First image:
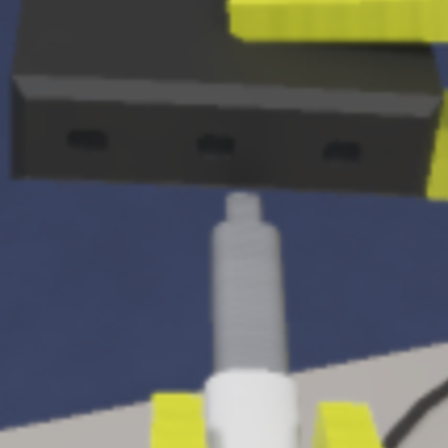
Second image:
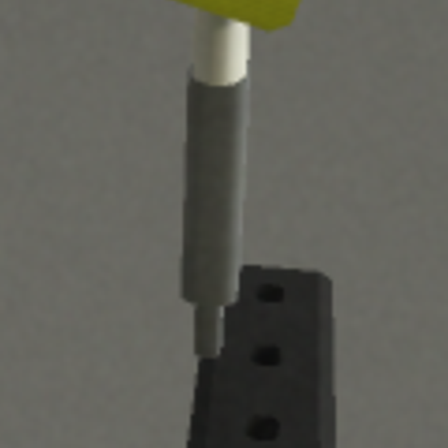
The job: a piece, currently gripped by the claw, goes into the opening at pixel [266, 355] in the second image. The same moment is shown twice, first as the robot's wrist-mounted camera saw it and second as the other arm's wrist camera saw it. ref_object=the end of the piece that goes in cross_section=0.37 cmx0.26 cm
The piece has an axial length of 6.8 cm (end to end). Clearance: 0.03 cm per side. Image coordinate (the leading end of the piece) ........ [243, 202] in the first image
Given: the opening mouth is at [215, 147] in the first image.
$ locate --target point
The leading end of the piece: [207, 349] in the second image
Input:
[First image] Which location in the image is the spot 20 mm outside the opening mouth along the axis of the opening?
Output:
[219, 266]
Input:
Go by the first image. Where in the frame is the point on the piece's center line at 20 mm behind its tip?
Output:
[249, 330]
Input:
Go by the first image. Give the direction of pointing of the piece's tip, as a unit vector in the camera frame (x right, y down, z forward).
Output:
[0.01, -0.70, 0.72]
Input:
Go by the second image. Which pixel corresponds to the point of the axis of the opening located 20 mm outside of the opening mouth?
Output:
[285, 165]
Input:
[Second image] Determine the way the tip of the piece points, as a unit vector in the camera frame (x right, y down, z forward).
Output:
[-0.02, 0.85, 0.53]
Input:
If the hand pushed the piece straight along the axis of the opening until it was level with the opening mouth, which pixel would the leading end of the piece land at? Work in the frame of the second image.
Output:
[206, 366]
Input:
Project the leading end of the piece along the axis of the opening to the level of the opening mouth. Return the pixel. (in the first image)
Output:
[242, 191]
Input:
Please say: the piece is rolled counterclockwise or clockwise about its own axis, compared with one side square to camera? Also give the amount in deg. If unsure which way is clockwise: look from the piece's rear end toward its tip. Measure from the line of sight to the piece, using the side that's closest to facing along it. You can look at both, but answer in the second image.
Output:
Hard to tell from this view: somewhere between 40° clockwise and 4° counterclockwise. A closer look or another angle would help.
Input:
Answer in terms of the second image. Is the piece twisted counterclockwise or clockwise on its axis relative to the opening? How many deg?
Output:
Can't tell exactly from this view: probably between 16° clockwise and 12° counterclockwise. A closer look or another angle would help.
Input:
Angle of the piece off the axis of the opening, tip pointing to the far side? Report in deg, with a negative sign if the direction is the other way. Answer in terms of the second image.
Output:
0
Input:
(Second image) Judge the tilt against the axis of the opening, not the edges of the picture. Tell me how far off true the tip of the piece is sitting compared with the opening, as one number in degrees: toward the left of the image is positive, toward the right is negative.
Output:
-2°
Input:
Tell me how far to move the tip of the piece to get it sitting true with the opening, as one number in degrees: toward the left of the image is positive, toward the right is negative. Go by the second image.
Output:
2°
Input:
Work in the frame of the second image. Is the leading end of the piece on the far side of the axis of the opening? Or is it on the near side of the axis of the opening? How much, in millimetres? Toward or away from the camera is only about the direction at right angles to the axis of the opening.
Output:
3.3 mm to the near side
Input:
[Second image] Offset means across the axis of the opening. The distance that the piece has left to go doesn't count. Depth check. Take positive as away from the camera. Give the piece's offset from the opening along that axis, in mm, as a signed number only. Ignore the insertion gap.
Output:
-3.3
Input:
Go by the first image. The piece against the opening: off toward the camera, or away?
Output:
away
